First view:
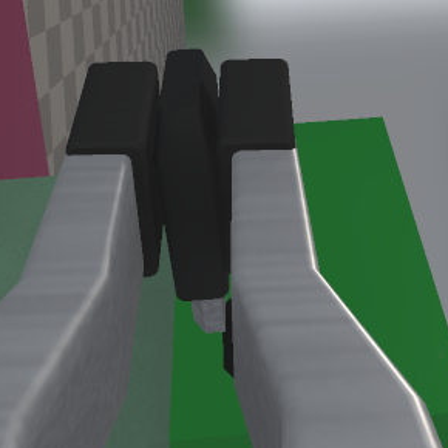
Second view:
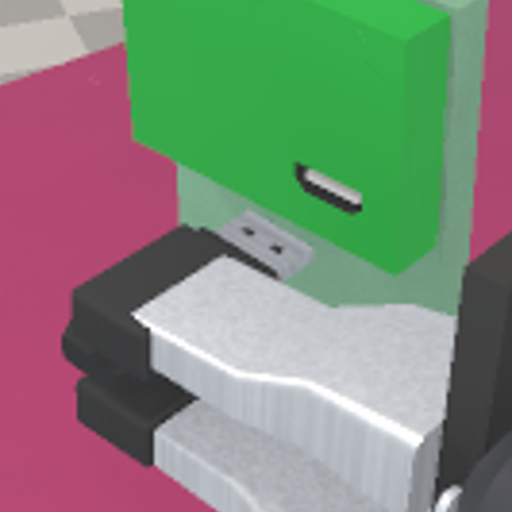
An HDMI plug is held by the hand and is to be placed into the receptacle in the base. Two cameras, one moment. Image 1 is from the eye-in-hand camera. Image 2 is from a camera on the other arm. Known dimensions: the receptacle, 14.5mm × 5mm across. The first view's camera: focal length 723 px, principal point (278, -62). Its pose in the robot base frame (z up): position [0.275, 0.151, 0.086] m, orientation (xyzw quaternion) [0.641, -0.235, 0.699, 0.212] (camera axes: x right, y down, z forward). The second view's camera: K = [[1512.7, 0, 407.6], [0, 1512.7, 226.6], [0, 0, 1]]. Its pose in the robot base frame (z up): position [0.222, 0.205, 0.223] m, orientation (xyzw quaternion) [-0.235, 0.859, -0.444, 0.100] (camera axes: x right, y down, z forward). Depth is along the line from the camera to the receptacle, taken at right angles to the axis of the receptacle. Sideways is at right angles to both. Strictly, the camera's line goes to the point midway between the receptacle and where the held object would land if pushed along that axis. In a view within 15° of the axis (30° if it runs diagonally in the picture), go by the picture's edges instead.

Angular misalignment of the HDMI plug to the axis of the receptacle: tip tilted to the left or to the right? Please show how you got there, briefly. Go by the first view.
Tip at (211, 290)
30 mm back along its center line: (190, 135)
If it were straight, that would be at (197, 138)
The difference has a component of 6.8 px to the left
At about 7.74 px/mm, that's 6.8 / 7.74 = 0.9 mm
Its tail end leans asin(0.9 / 30) = 2° that way, so its tip points to the right
Final answer: Right

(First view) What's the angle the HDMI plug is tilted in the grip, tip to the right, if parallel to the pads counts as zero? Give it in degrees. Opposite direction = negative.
+3

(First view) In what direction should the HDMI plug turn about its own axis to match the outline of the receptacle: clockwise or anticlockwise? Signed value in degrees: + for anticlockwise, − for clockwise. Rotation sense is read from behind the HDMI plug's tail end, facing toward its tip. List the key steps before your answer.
Across its tip, its midline runs from (196, 291) to (226, 289)
Matched to the receptacle, that would run from (196, 291) to (226, 288)
So it's rolled about 2° clockwise
Final answer: +2

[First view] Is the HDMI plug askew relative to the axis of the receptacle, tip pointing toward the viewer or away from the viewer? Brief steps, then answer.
If it were straight, the HDMI plug would be seen about 37° from end-on
It's seen about 38° from end-on
Its tail end leans 38 - 37 = 1° away from the viewer, so its tip points toward the viewer
Final answer: Toward
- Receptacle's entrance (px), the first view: (238, 334)
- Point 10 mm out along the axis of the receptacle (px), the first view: (235, 293)
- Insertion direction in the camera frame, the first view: [0.02, 0.88, 0.47]
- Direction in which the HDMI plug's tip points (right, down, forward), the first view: [0.05, 0.89, 0.45]
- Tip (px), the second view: (281, 238)
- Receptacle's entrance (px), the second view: (328, 190)
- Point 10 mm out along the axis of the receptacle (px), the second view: (286, 217)
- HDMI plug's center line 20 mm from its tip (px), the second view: (189, 299)
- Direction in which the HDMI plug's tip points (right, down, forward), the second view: [0.65, -0.45, 0.61]
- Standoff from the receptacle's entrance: 11.1 mm
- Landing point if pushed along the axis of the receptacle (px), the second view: (327, 208)
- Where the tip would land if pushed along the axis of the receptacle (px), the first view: (215, 336)

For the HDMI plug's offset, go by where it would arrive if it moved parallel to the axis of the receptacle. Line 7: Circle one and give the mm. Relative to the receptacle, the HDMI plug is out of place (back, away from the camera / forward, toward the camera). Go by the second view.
Back, away from the camera, 2.7 mm

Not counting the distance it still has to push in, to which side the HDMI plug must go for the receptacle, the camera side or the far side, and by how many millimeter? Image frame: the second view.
To the camera side, 2.7 mm.
